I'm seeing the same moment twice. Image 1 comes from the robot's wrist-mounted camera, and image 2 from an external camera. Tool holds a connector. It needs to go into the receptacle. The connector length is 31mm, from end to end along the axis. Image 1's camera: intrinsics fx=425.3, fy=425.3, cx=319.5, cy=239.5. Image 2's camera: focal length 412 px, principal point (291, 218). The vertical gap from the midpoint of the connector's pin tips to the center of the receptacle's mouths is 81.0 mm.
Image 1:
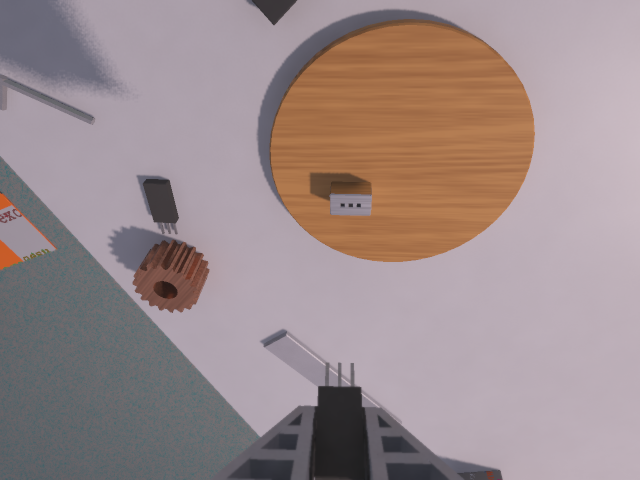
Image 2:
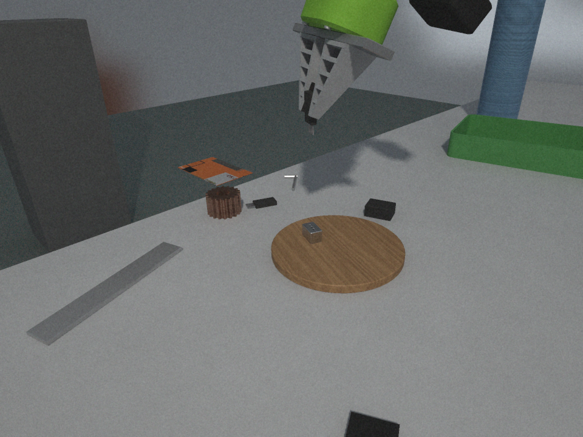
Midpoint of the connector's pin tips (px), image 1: (339, 363)
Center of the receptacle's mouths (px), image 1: (350, 205)
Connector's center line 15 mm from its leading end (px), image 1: (339, 414)
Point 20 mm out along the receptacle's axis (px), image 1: (349, 233)
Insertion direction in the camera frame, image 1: [0.08, -0.61, 0.79]
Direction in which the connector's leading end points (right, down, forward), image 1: [0.04, -0.64, 0.76]
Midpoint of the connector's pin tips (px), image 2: (310, 133)
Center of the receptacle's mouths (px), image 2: (312, 227)
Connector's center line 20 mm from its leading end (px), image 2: (310, 107)
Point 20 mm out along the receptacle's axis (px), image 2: (312, 206)
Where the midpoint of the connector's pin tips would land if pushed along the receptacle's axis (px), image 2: (310, 226)
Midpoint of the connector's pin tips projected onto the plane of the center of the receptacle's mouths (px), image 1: (347, 207)

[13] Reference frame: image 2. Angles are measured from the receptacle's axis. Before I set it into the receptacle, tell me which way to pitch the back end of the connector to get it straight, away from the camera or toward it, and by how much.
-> Away from the camera by 3.1°

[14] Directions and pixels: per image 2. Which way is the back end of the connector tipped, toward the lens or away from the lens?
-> Toward the lens

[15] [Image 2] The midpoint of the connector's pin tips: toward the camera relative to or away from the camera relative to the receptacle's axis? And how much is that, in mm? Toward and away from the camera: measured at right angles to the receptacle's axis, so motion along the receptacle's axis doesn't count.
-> Away, 0.7 mm

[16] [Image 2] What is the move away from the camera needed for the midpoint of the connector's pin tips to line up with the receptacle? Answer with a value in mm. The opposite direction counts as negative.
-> -0.7
